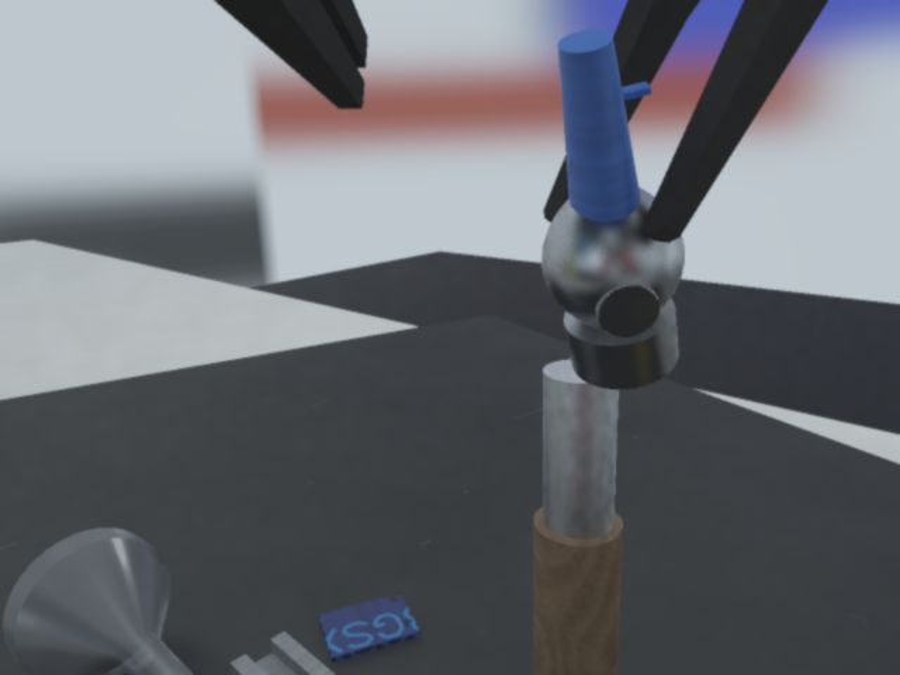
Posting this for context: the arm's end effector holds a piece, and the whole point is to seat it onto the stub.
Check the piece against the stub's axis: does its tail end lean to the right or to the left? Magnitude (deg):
left, 8°

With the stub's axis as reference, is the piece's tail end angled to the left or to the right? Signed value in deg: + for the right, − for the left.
-8

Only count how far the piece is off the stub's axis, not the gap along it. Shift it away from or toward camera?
Away

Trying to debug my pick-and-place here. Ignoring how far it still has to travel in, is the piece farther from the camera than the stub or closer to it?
Closer

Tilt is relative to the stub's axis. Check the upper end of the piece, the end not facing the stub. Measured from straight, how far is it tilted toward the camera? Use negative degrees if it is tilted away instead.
20°

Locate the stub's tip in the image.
(580, 370)

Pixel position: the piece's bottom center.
(623, 356)

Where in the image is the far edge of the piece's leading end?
(621, 327)

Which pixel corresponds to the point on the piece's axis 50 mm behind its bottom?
(599, 164)

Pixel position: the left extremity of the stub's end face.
(543, 369)

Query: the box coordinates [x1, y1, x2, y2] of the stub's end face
[543, 359, 619, 383]

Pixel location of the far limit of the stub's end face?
(582, 359)

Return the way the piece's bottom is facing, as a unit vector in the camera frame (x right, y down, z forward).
[0.24, 0.81, 0.54]

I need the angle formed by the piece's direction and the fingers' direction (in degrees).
53°

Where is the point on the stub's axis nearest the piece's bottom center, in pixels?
(581, 341)

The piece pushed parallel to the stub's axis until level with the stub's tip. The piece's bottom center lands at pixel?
(622, 387)

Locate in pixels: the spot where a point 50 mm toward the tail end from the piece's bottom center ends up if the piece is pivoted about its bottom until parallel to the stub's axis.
(632, 144)
